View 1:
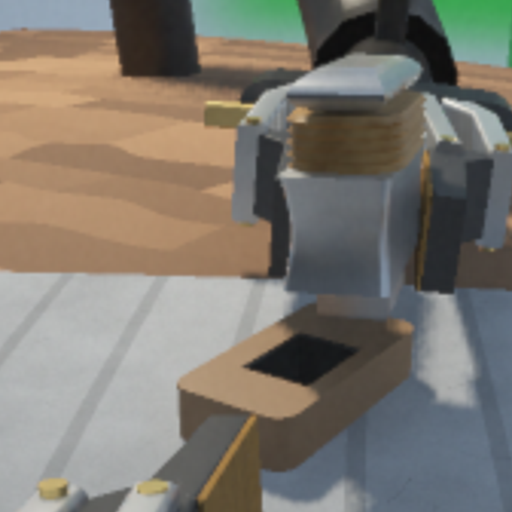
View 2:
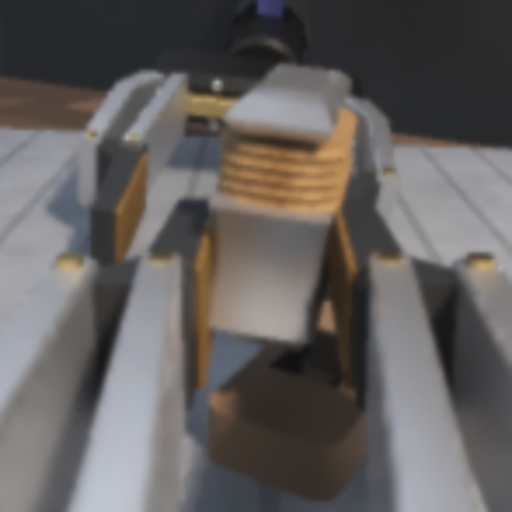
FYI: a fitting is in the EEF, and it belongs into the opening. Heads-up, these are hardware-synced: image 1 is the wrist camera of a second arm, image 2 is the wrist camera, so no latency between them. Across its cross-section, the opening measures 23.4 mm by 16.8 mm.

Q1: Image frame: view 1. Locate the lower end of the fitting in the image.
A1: [361, 302]

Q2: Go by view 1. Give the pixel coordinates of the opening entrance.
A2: [302, 357]

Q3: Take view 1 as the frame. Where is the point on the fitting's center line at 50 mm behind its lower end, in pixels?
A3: [361, 90]

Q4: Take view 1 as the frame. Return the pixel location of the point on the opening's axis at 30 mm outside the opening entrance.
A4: [305, 235]

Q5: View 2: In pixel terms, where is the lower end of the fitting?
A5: [272, 321]

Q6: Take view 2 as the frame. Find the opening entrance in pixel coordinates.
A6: [324, 354]

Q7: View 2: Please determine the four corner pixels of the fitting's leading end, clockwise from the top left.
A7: [248, 296], [311, 306], [300, 350], [229, 338]

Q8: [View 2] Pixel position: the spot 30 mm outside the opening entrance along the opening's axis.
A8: [332, 239]

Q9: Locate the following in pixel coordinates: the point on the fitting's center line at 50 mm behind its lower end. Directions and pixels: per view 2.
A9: [296, 109]

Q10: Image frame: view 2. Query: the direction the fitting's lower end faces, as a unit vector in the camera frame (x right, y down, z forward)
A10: [-0.10, 0.95, 0.30]

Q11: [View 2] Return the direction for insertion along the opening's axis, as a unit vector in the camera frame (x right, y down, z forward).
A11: [-0.05, 0.96, 0.27]

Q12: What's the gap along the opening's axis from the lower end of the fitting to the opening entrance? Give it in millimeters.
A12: 12 mm

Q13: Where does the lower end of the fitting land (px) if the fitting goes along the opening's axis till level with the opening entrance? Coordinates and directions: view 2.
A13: [270, 367]

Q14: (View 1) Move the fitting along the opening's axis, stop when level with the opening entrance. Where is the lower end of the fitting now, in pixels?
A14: [359, 348]

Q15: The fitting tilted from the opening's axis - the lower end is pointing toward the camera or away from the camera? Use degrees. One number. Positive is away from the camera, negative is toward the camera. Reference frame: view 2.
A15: 1

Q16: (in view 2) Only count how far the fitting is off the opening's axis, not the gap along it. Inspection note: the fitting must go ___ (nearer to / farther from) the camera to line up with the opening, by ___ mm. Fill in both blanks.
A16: Farther from, 8 mm

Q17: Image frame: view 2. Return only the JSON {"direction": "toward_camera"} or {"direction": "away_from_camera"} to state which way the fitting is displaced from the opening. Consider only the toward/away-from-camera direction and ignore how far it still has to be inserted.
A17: {"direction": "toward_camera"}

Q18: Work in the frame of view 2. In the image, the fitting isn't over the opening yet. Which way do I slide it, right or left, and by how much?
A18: Right, 13 mm

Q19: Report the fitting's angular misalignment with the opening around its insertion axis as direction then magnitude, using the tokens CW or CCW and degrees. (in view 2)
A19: CCW 18

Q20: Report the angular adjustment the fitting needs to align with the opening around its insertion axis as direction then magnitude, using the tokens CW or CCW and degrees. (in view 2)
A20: CW 18

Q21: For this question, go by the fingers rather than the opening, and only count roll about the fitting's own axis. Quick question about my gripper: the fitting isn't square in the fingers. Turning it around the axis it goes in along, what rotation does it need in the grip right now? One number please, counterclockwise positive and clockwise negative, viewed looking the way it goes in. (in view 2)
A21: 9°

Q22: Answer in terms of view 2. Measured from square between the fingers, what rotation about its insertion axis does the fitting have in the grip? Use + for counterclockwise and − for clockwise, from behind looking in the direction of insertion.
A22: -9°

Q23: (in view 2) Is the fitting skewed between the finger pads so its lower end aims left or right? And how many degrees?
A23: Left, 6°

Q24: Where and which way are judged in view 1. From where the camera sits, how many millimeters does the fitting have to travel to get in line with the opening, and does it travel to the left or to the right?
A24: 14 mm, to the left
